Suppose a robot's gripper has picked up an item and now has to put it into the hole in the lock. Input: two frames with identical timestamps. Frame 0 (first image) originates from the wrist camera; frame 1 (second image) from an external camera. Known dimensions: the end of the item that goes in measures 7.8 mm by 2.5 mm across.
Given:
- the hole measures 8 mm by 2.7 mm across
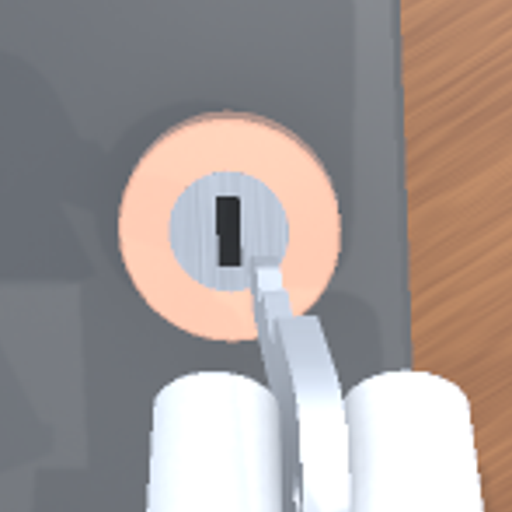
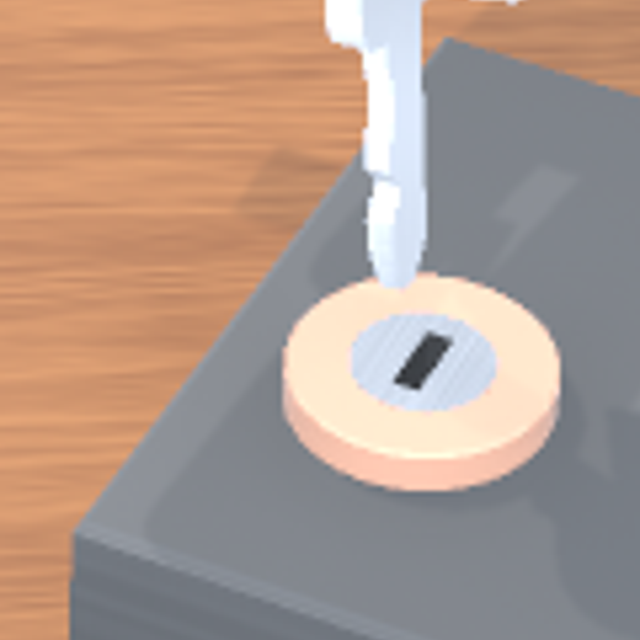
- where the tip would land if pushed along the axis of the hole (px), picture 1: (262, 247)
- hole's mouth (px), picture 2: (423, 361)
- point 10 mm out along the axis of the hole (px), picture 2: (429, 277)

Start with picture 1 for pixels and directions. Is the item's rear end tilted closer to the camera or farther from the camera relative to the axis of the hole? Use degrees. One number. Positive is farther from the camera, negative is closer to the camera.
4

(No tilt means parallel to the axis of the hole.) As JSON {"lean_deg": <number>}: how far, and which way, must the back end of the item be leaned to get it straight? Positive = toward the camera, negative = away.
{"lean_deg": 4}
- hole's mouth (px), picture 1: (228, 231)
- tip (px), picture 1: (260, 267)
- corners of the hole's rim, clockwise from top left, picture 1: (215, 196), (239, 195), (241, 266), (217, 266)
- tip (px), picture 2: (397, 281)
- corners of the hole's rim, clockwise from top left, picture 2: (427, 331), (454, 340), (418, 392), (391, 383)
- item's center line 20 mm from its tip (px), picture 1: (283, 356)
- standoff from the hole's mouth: 0.0067 m

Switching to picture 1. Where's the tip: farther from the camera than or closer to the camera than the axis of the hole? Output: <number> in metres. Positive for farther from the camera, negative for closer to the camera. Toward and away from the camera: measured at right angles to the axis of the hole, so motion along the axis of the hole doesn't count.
0.0013

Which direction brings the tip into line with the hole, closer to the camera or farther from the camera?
closer
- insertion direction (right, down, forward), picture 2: [-0.08, 0.83, 0.55]
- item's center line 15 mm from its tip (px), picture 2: (393, 140)
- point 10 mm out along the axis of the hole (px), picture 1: (224, 260)
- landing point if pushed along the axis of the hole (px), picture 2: (394, 337)

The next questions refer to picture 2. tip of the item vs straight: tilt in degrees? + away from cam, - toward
-7°

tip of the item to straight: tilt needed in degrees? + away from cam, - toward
+7°

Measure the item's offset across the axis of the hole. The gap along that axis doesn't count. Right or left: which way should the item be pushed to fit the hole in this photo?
It should be pushed to the right.

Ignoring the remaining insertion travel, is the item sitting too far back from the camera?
Yes.

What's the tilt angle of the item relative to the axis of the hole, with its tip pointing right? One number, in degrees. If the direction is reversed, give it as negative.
5

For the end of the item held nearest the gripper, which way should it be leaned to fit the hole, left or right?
right
